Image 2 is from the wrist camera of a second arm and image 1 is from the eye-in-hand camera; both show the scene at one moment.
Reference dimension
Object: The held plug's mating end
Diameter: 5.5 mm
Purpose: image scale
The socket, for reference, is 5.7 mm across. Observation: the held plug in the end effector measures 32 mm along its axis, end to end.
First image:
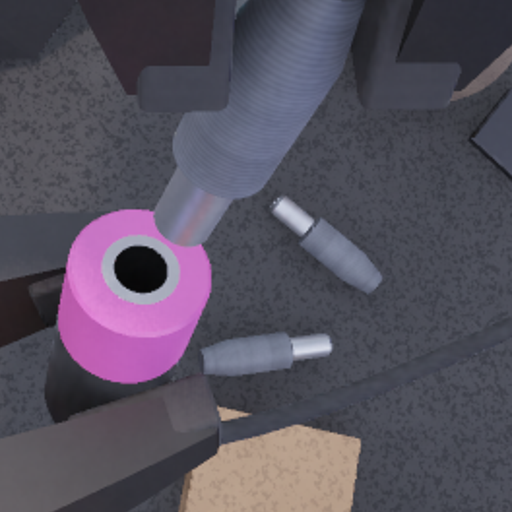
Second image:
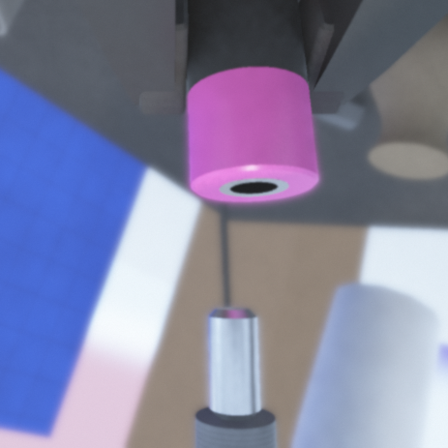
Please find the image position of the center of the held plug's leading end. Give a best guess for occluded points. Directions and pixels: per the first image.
(179, 225)

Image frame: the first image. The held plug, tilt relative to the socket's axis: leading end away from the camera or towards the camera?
Towards

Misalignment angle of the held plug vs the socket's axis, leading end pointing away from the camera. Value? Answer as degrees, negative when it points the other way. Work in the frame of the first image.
-4

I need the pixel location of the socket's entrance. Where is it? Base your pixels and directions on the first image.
(140, 269)

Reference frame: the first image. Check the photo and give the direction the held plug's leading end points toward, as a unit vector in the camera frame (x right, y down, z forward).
[-0.30, 0.53, 0.79]

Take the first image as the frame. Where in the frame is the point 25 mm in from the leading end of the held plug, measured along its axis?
(290, 40)

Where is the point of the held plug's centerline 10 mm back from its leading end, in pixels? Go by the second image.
(234, 405)

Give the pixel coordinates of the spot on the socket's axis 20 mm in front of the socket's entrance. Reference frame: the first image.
(176, 157)

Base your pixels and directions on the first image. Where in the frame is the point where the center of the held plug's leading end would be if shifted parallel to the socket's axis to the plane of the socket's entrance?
(155, 295)

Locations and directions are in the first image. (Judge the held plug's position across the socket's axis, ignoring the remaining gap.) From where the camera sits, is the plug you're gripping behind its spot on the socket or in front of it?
In front

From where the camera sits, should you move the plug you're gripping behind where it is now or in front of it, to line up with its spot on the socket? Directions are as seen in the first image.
Behind

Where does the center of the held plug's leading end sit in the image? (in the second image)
(232, 308)

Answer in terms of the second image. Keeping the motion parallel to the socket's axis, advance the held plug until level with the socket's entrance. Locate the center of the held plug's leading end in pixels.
(226, 189)

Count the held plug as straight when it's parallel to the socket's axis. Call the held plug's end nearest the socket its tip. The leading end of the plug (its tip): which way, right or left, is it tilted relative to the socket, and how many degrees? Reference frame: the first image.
Left, 7°

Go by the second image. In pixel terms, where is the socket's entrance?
(253, 187)

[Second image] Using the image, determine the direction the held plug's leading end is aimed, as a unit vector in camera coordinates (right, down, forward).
[0.00, -0.98, 0.20]

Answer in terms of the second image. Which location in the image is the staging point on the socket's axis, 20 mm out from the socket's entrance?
(266, 370)

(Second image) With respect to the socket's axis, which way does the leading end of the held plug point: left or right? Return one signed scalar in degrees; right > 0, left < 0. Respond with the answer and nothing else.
+2

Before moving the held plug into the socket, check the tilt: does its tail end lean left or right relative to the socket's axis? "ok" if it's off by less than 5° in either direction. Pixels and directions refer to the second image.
ok
